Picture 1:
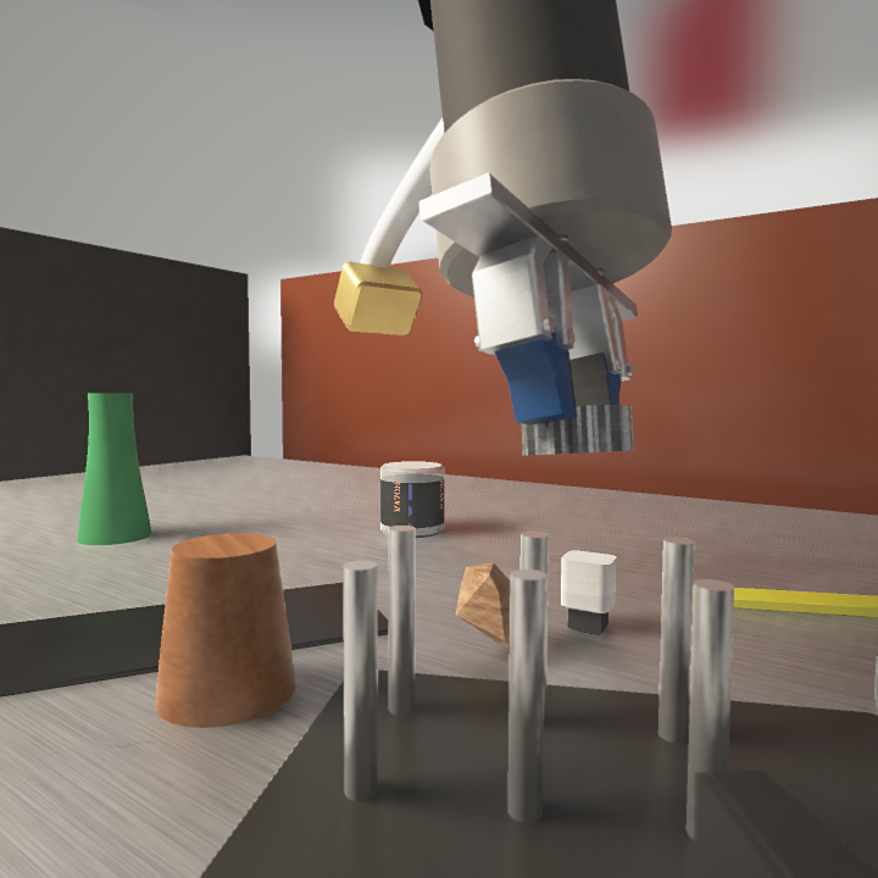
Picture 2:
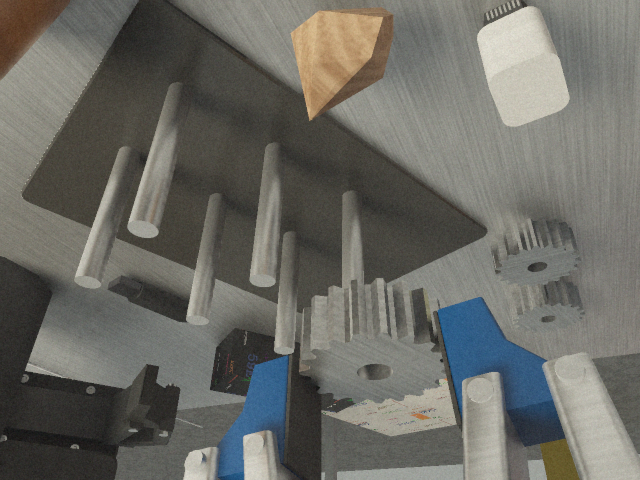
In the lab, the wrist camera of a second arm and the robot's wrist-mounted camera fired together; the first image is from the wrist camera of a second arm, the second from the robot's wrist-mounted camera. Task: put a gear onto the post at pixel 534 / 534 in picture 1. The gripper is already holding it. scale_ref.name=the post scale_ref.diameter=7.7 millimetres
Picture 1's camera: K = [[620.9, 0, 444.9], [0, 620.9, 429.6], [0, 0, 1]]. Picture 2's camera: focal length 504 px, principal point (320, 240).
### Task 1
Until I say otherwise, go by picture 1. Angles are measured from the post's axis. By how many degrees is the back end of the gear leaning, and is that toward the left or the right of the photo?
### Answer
4°, toward the left.
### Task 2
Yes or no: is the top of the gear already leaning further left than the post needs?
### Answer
yes
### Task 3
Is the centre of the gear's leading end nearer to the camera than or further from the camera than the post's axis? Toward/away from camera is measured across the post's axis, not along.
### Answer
Further
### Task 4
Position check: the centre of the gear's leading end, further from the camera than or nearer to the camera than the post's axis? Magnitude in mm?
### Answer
32 mm further
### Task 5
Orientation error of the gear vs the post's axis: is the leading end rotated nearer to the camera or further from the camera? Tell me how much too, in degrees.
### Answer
6 degrees nearer
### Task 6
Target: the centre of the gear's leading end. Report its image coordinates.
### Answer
(577, 452)
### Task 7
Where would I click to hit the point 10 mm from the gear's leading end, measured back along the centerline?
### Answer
(575, 421)
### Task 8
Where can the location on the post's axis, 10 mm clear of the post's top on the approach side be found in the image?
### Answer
(535, 498)
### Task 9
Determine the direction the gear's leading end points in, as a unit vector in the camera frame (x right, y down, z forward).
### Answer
[0.05, 1.00, -0.04]
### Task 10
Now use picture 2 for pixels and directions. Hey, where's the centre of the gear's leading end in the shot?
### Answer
(371, 320)
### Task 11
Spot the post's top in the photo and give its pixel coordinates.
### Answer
(262, 280)
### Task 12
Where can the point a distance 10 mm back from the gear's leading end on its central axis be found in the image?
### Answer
(374, 356)
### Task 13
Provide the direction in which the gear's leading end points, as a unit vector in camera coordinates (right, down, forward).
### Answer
[0.01, -0.75, 0.66]
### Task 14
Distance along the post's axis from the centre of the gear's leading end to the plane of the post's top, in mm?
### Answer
20 mm
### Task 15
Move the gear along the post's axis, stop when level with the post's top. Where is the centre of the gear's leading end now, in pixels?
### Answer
(369, 253)
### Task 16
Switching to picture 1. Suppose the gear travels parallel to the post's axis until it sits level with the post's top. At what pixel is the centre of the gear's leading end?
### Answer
(576, 513)
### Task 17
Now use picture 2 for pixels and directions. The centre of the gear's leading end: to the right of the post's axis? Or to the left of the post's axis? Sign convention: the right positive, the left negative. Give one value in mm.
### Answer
30
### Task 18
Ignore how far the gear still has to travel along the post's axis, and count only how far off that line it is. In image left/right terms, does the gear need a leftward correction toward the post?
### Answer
Yes
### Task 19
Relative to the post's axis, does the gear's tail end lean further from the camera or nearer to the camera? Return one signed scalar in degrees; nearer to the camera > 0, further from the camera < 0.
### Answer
7
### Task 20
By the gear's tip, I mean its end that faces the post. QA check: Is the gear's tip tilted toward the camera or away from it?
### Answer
The tip is tilted 7° away from the camera.
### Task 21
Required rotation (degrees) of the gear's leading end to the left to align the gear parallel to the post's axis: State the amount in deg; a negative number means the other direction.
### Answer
-1
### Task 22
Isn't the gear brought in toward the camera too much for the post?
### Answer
Yes
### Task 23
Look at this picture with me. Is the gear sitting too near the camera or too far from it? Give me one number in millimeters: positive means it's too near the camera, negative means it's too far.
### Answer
+17 mm
